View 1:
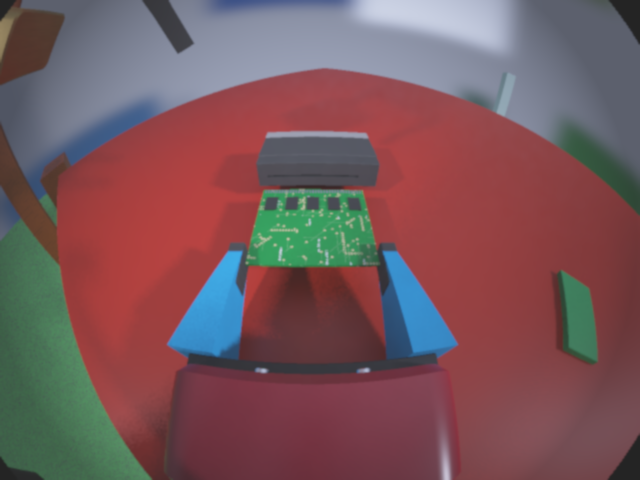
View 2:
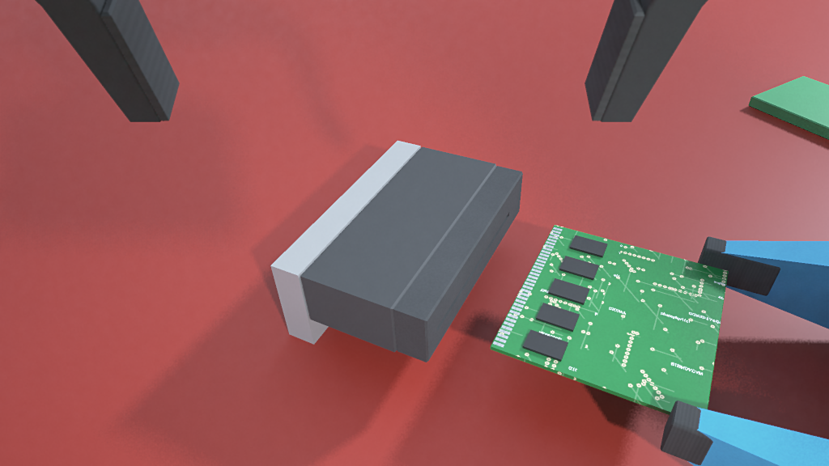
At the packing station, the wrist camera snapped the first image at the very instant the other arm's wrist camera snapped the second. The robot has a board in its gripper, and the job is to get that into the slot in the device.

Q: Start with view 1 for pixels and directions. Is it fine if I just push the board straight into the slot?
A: Yes. It's lined up and straight, so guide it straight in.
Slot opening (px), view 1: [313, 175]
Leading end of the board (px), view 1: [313, 190]
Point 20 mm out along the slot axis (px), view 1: [313, 190]
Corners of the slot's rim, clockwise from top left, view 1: [268, 175], [357, 175], [357, 177], [268, 177]
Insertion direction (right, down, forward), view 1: [0.00, -0.74, 0.68]
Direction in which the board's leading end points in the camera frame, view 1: [0.01, -0.74, 0.68]
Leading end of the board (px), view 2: [525, 280]
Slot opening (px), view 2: [477, 265]
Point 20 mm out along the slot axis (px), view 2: [526, 280]
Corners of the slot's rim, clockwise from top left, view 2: [508, 213], [508, 216], [438, 329], [438, 325]
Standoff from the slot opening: 19.8 mm
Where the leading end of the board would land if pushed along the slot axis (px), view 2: [477, 265]
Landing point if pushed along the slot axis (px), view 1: [313, 175]

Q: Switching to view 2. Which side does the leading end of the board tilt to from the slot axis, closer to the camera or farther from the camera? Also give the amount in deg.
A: 0°
